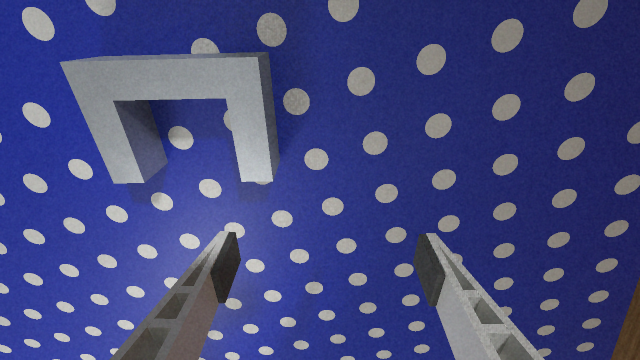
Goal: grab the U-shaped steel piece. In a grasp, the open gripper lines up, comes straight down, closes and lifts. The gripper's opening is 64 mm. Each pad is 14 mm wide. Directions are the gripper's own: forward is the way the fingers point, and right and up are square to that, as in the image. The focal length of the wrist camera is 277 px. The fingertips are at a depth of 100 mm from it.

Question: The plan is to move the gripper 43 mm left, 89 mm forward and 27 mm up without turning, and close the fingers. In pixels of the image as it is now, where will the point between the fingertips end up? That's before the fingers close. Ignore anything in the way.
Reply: (255, 108)

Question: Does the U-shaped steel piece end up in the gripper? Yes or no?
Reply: Yes

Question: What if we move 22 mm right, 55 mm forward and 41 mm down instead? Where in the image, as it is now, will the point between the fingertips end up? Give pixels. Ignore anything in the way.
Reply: (361, 235)

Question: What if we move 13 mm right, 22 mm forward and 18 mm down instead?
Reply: (355, 243)
